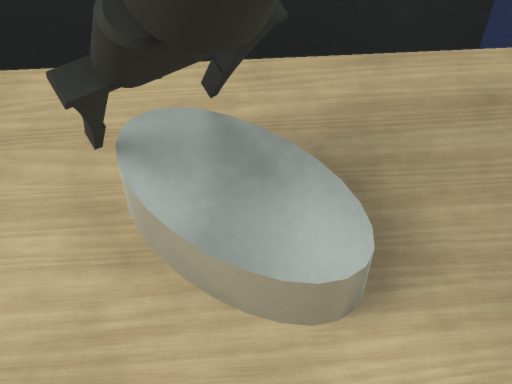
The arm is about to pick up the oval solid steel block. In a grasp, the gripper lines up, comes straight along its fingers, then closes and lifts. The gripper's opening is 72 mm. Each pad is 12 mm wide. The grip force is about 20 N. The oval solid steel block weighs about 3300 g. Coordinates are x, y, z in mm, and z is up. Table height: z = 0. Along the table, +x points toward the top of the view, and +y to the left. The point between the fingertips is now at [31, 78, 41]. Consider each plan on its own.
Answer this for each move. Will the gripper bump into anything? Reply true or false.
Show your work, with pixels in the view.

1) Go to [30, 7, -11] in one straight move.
Path of the gripper's tip: [153, 113] to [273, 176]
Height above the table: 41 mm to -11 mm
After 9 mm, a finger hits the oval solid steel block at [116, 150].
Answer: true

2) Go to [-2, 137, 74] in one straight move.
Path of the gripper's tip: [153, 113] to [19, 103]
Height above the table: 41 mm to 74 mm
Nothing is in the way.
Answer: false

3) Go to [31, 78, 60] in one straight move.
Path of the gripper's tip: [153, 113] to [149, 85]
Height above the table: 41 mm to 60 mm
Nothing is in the way.
Answer: false
